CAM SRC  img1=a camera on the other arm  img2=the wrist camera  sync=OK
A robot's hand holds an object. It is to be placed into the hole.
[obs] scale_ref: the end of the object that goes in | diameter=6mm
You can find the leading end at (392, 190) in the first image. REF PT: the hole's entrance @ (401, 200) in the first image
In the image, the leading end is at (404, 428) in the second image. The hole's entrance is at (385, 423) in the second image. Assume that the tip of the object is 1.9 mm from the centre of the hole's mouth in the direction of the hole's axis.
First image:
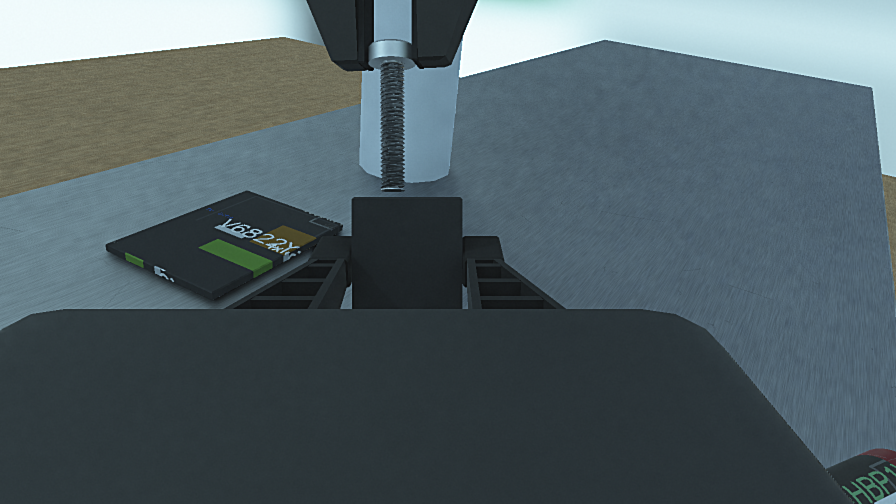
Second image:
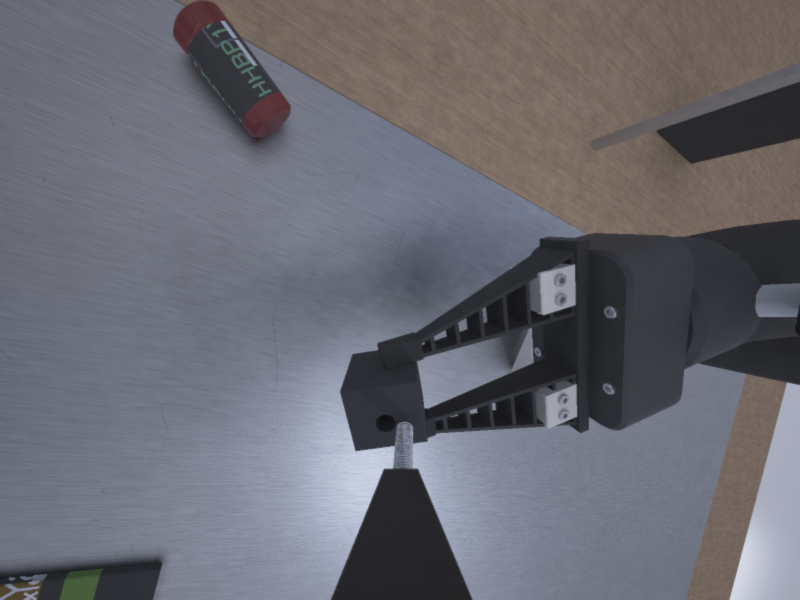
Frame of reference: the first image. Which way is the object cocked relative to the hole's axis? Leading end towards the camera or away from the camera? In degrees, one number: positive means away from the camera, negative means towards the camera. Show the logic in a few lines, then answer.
Leading end at (392, 190)
30 mm back along its center line: (392, 66)
If it were straight, that would be at (392, 65)
The difference has a component of 1.4 px away from the camera
At about 1.13 px/mm, that's 1.4 / 1.13 = 1.2 mm
Its rear end leans asin(1.2 / 30) = 2° that way, so its leading end points towards the camera
Answer: -2

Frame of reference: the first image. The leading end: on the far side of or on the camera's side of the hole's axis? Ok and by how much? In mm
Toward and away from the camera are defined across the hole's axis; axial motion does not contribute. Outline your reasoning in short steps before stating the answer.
The first image: leading end at (392, 190), hole at (401, 200)
The second image: leading end at (404, 428), hole at (385, 423)
Let g be the gap along the axis, d the offset away from the first image's camera, and s the offset to the right in the first image
s ≈ -2.1 mm
In the first image it looks 2.2 mm out along the axis: 1.0 g - 0.06 d = 2.2
In the second image it looks 6.7 mm across the axis (right is positive): -0.95 d - 0.32 s = 6.7
Solving: g = 1.8 mm, d = -6.3 mm
Answer: camera's side, 6.3 mm

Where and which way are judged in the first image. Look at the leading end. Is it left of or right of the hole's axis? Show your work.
Leading end at (392, 190), hole at (401, 200)
Gap along the axis ≈ 1.9 mm
Pushed straight in, it lands at (392, 198)
Its miss has a component of 8.7 px left
Scale that way ≈ 4.08 px/mm
Offset = 8.7 / 4.08 = 2.1 mm
Answer: left

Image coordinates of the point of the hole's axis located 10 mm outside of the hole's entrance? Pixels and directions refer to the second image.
(384, 444)

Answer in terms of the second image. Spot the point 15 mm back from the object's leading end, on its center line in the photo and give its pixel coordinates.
(403, 462)

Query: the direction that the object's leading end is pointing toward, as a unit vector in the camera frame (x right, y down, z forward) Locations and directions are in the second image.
[0.05, -0.30, 0.95]

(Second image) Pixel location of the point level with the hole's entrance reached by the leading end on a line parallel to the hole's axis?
(404, 424)
